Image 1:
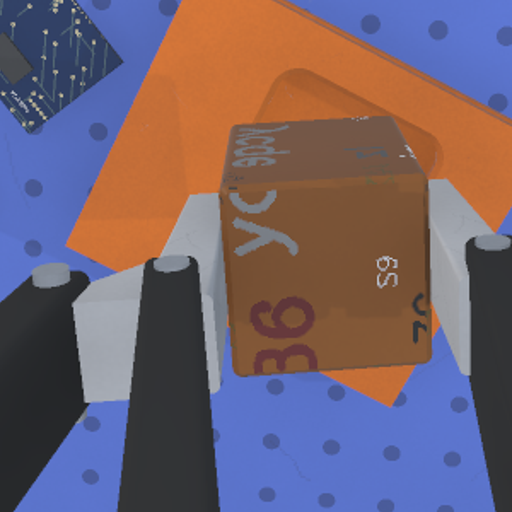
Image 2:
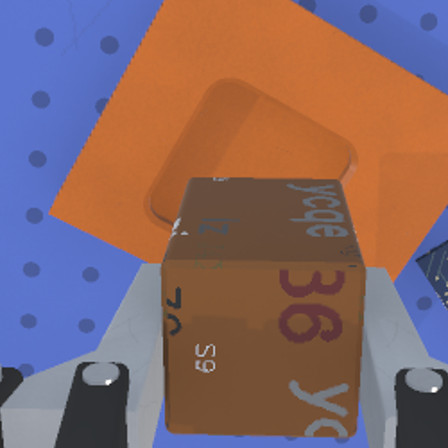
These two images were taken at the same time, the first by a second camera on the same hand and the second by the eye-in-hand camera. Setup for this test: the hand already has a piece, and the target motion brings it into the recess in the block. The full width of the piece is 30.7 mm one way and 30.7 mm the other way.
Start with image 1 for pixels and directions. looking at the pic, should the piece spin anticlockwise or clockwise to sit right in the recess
clockwise
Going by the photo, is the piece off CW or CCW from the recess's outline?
It's off 30° CCW.
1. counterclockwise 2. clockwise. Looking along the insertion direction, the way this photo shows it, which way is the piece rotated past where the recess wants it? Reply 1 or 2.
1
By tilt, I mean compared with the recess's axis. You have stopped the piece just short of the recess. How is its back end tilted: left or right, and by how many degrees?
Right, 6°
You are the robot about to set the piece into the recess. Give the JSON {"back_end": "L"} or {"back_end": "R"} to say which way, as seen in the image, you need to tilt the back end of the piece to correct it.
{"back_end": "L"}
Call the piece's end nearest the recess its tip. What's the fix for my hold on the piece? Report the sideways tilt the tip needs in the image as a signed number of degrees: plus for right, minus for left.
6°
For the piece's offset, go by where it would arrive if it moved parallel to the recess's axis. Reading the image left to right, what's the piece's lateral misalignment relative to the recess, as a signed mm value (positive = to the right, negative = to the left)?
-1 mm
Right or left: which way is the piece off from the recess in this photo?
It's off to the left.
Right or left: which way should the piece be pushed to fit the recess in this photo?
It should be pushed to the right.
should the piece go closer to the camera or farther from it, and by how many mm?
farther from the camera, 4 mm
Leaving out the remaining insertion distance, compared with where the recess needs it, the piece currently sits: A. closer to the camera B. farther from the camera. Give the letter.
A
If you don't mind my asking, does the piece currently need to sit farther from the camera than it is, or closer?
farther
